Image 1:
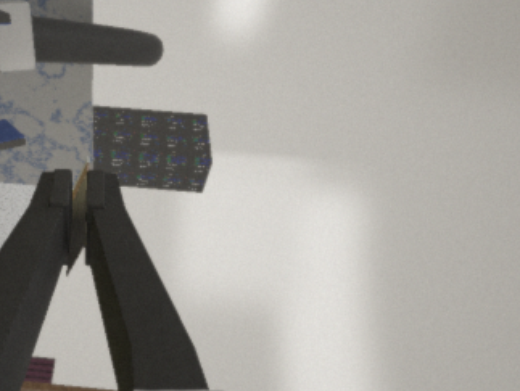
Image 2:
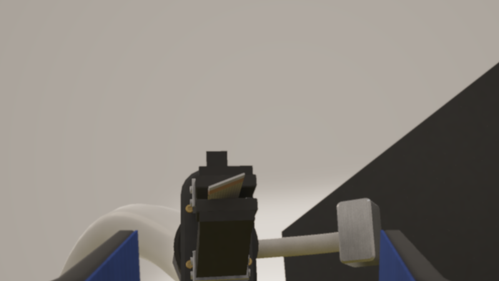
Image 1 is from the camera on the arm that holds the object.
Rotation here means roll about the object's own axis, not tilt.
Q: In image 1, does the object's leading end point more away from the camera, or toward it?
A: away
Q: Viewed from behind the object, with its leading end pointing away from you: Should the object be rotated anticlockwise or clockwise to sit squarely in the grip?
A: anticlockwise
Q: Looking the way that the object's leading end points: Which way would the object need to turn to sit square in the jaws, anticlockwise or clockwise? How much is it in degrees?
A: anticlockwise, 20.8 deg
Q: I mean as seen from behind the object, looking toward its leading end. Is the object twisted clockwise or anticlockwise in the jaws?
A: clockwise
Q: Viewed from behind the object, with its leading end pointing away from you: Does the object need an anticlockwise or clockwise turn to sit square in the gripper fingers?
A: anticlockwise
